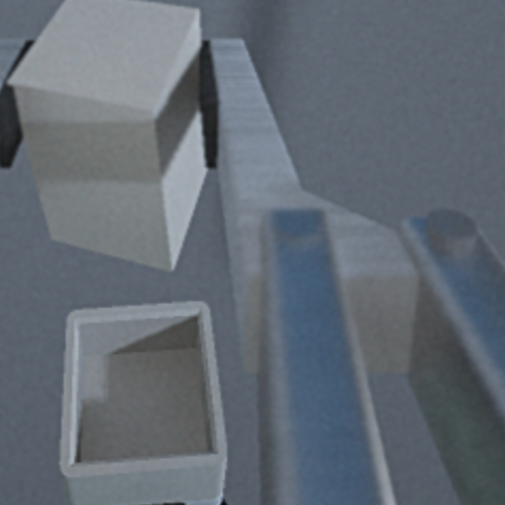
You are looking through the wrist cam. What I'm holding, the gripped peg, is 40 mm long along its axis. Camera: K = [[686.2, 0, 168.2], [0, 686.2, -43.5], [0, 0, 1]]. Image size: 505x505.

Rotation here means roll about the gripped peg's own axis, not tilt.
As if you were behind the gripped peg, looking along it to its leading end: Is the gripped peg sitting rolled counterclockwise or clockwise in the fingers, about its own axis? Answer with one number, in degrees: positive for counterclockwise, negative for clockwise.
-18.1
